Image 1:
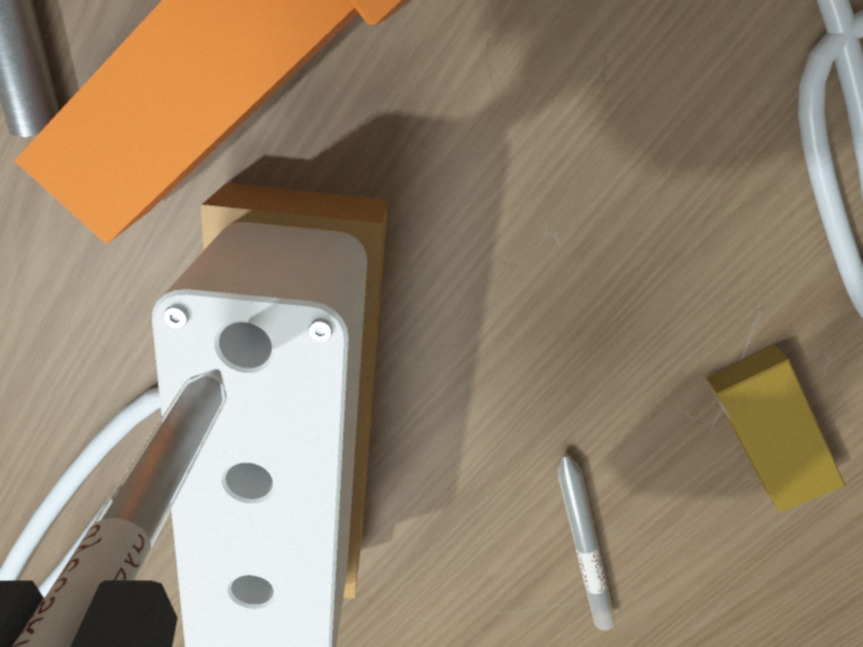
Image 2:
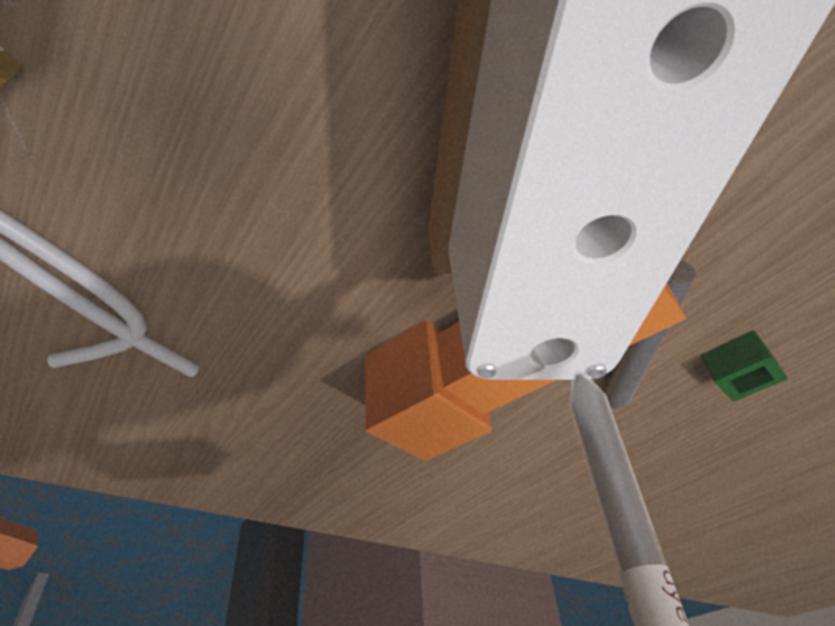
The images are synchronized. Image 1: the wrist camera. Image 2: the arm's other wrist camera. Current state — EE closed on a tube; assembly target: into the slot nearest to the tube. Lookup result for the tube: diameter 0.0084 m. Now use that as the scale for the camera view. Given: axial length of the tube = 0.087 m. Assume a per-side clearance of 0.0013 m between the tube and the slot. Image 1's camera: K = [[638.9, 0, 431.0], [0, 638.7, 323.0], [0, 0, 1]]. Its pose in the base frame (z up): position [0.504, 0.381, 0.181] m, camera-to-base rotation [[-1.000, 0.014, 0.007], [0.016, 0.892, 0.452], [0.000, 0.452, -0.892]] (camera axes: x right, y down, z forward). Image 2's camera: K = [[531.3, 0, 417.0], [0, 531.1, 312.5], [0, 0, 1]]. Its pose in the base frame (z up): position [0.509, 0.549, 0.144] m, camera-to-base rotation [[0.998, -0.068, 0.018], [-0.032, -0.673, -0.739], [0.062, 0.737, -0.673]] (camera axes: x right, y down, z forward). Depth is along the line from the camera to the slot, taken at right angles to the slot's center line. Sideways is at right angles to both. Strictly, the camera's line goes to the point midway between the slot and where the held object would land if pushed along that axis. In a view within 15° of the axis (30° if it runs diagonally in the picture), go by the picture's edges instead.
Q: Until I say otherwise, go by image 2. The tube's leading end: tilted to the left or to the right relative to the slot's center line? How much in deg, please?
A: 0°
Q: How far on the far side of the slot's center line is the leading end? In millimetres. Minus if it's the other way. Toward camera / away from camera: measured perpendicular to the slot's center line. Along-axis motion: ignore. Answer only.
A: -0.3
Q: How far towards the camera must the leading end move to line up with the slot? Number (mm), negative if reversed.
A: -0.3
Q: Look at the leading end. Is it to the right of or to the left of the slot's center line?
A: right
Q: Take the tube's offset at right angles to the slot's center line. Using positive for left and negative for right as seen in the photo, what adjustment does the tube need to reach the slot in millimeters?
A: +4.2 mm
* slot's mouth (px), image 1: (244, 347)
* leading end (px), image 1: (216, 373)
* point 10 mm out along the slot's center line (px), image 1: (230, 372)
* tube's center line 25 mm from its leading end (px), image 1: (169, 453)
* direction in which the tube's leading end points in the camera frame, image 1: [0.00, -0.45, 0.89]
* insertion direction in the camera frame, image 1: [0.00, -0.45, 0.89]
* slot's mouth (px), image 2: (553, 354)
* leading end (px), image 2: (578, 373)
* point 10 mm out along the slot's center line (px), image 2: (563, 388)
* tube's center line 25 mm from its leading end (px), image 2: (611, 473)
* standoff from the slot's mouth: 7.3 mm
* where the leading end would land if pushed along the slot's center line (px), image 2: (570, 348)
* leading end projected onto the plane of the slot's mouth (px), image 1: (227, 354)
